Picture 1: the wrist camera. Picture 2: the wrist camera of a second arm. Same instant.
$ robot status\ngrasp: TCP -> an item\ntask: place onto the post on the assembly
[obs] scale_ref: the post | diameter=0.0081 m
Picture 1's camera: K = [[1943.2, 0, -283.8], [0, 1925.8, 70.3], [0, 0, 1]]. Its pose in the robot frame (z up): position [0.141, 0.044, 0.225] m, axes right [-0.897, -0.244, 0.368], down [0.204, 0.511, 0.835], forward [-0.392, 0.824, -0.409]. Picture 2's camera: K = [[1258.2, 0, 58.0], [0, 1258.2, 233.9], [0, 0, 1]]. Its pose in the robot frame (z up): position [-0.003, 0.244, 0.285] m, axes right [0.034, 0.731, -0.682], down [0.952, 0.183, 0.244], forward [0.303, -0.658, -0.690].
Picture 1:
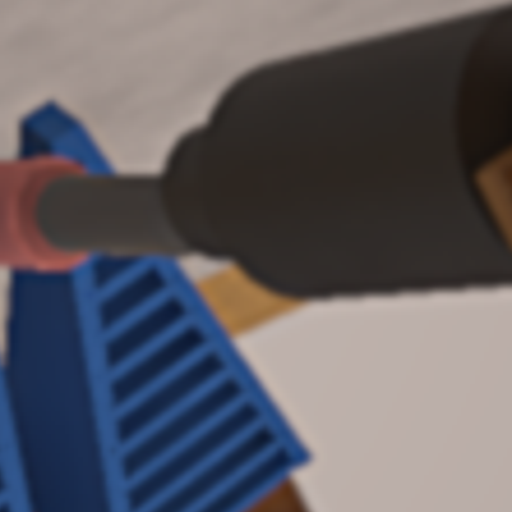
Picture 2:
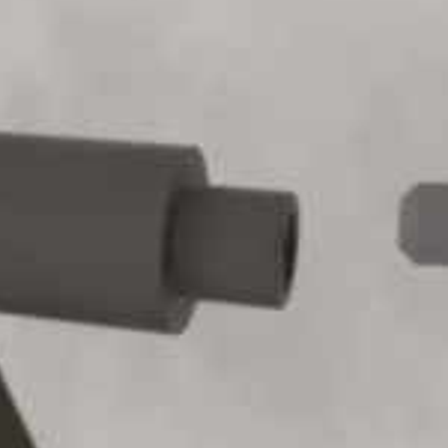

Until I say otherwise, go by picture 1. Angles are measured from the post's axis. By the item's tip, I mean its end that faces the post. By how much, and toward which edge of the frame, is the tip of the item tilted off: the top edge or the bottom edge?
5.3° toward the bottom edge

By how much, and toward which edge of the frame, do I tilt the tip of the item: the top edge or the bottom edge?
5.3° toward the top edge

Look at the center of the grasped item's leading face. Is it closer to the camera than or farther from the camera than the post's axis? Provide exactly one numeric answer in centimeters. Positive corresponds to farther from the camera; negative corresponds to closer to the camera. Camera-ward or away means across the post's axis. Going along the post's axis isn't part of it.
-0.52
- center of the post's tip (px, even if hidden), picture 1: (192, 214)
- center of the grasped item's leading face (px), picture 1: (218, 192)
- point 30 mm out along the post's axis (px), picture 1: (427, 217)
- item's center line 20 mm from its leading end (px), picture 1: (378, 167)
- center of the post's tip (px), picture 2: (398, 222)
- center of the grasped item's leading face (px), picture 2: (289, 251)
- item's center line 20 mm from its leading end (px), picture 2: (103, 232)
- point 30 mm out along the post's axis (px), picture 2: (96, 209)
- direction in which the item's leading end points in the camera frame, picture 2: [0.94, 0.09, -0.34]
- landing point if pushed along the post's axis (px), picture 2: (396, 256)
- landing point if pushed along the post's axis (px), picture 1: (145, 192)

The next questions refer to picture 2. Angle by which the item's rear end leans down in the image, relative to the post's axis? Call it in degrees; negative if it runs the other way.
-2.7

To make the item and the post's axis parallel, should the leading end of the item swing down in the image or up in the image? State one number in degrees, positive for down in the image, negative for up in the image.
-2.7
